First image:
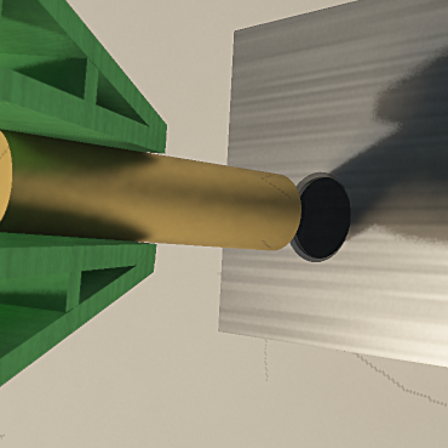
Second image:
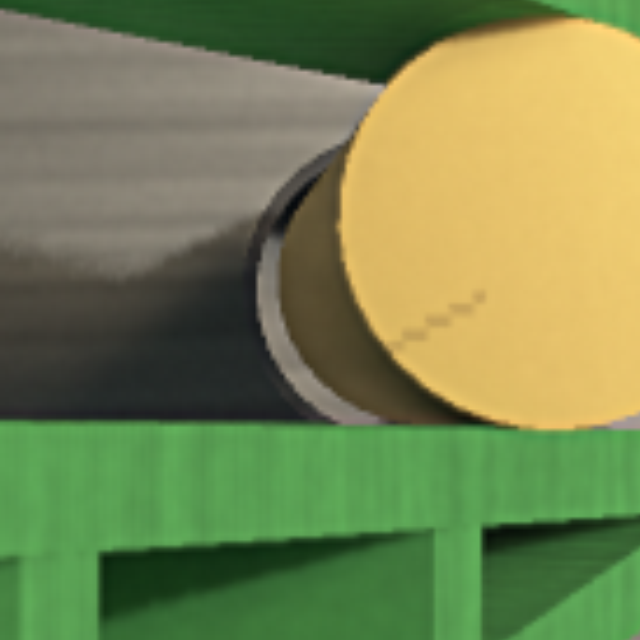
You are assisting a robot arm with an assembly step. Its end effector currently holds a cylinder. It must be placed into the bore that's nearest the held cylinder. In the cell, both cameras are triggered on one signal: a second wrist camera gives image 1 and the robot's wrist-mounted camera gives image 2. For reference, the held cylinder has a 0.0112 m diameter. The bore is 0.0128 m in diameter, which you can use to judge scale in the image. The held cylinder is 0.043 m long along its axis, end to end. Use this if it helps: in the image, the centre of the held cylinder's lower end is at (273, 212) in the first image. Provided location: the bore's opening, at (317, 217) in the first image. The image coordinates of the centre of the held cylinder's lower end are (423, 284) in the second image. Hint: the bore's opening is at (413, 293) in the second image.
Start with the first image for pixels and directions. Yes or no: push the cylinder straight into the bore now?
Yes. It's lined up and straight, so slide it straight in.
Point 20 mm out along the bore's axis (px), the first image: (217, 205)
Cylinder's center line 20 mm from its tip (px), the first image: (161, 199)
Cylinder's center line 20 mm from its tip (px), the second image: (471, 262)
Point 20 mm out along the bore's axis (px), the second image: (455, 274)
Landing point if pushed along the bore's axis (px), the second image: (405, 293)
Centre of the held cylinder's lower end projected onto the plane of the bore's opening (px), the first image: (318, 217)

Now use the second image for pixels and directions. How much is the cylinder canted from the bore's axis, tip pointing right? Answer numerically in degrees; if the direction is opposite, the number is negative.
0
